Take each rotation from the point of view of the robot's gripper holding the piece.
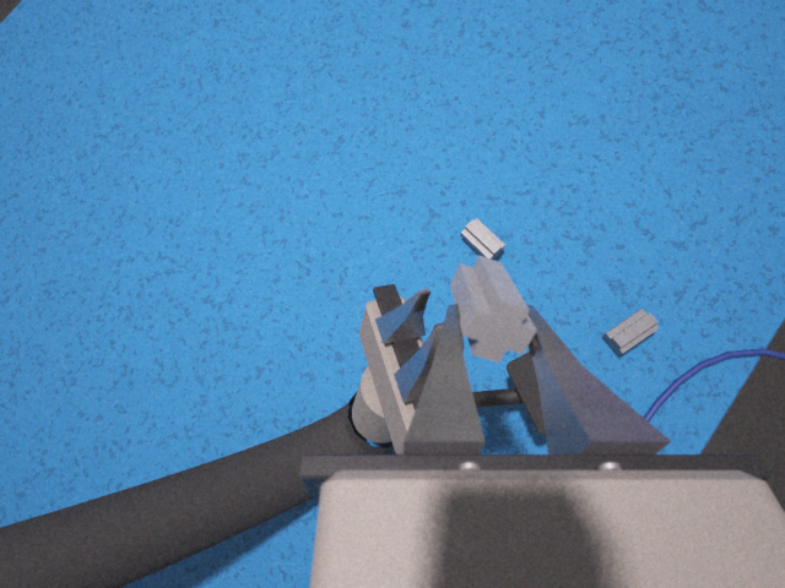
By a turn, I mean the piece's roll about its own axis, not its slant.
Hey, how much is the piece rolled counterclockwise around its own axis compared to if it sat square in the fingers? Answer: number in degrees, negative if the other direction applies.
-19.2
